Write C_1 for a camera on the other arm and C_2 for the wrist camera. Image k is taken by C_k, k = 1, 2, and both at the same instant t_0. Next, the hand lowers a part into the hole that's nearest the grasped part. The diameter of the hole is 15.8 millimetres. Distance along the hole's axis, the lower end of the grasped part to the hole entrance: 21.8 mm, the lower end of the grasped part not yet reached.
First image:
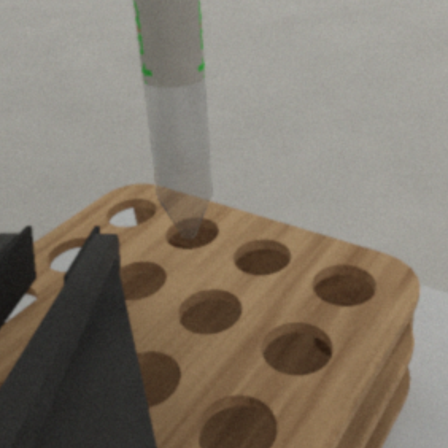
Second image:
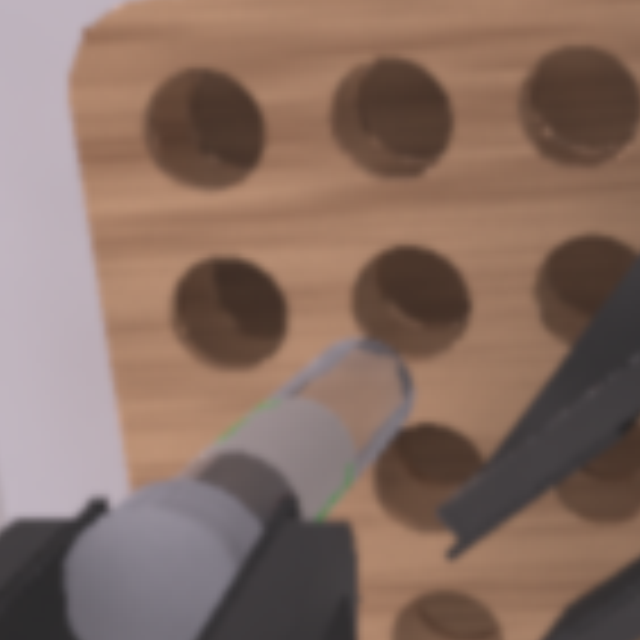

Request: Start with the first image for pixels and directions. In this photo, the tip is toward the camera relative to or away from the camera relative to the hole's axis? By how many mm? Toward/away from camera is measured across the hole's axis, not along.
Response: Away, 2 mm
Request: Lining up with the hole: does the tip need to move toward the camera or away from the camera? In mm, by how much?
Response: Toward, 2 mm
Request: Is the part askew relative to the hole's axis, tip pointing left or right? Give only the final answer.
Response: Left
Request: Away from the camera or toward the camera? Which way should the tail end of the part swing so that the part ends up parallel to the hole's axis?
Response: Toward
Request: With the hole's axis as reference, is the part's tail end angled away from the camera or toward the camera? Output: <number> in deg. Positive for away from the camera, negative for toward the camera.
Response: 2
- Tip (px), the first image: (188, 235)
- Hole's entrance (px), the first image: (209, 310)
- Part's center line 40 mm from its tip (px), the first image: (172, 61)
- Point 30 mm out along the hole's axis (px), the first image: (194, 207)
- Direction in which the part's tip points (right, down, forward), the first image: [0.05, 0.87, 0.49]
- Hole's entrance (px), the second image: (411, 304)
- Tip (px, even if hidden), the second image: (385, 366)
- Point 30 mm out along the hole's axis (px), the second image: (368, 360)
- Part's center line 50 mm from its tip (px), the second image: (253, 498)
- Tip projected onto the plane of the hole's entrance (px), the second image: (414, 325)
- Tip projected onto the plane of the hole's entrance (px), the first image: (200, 307)
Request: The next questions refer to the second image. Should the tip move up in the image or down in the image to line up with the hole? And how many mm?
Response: Up, 3 mm
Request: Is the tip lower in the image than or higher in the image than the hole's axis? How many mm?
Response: Lower, 3 mm
